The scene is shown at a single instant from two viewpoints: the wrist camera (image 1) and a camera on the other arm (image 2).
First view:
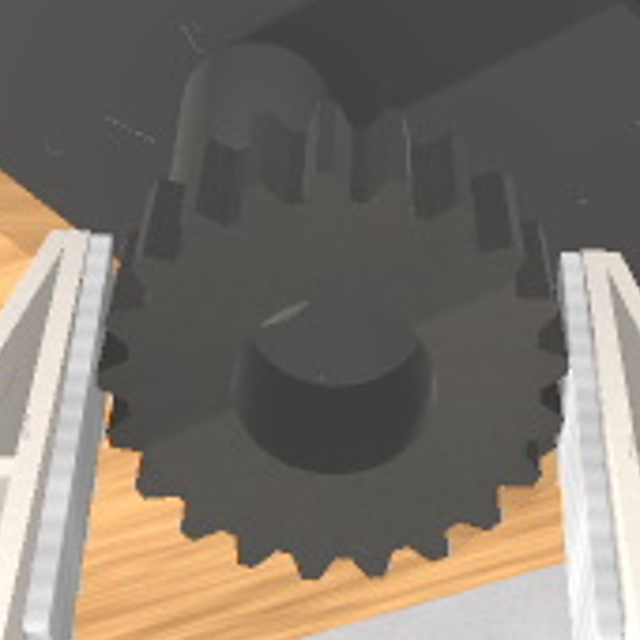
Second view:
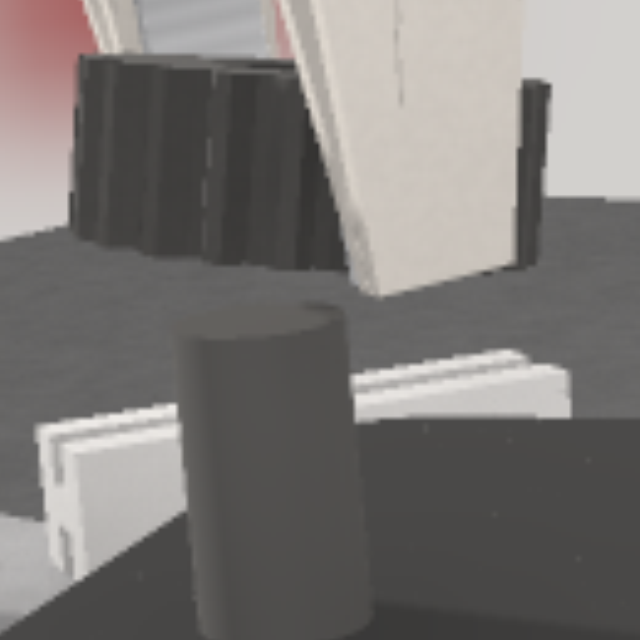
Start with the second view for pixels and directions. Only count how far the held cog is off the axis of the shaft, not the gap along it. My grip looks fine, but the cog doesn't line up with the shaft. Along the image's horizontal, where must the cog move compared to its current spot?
To the left of it.

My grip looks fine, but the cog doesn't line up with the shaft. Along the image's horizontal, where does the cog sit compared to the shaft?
To the right of it.

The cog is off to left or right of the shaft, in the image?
Right

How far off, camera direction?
6.5 mm too close to the camera.

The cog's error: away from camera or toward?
Toward the camera.

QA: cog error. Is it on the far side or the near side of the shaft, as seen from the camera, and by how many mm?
Near side, 6.5 mm

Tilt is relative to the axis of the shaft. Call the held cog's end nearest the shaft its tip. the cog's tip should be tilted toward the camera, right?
no

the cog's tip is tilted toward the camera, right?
yes

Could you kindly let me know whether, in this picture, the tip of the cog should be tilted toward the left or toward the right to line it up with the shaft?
The tip should be tilted toward the right.

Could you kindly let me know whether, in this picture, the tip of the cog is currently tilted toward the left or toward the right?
The tip is tilted toward the left.

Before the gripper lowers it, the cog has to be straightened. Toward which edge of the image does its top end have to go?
Left
